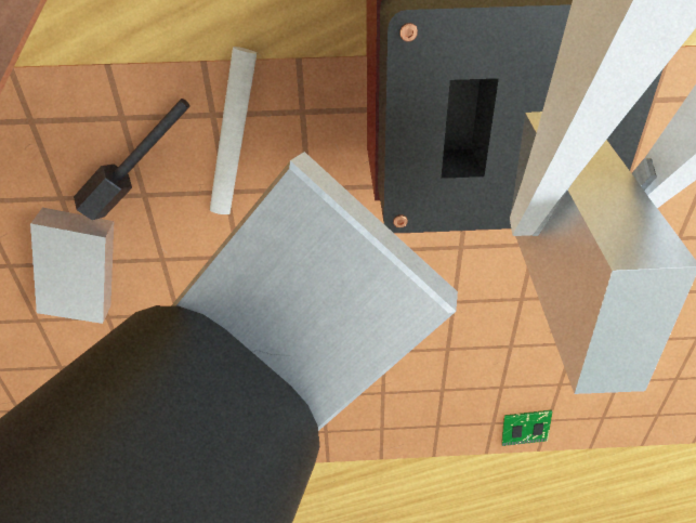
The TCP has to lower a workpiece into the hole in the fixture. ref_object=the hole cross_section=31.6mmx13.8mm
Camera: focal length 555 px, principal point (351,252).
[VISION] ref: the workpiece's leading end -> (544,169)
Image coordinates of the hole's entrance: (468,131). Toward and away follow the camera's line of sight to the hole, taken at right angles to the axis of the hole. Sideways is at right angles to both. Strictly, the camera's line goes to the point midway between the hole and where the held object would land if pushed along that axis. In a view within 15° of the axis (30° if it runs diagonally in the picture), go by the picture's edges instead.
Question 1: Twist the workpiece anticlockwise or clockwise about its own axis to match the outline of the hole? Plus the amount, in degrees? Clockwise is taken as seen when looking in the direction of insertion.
clockwise, 2.9 degrees

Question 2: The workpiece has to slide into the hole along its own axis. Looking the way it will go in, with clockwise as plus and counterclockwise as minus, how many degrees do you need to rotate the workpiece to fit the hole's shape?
+2.9°

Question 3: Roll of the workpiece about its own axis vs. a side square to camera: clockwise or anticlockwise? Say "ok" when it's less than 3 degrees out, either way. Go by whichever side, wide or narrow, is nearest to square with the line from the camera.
clockwise

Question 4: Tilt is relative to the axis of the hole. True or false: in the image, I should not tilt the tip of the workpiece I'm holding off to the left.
False

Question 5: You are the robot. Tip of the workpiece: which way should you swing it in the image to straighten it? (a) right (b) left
b

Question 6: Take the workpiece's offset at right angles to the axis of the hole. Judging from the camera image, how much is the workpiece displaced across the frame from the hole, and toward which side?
12.0 mm toward the right

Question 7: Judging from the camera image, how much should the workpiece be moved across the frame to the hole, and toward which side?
12.0 mm toward the left
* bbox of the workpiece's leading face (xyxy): [509, 108, 583, 221]
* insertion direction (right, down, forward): [-0.05, -0.61, 0.79]
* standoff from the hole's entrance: 33.5 mm
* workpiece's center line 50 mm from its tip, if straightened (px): (636,309)
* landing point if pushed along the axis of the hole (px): (507,113)
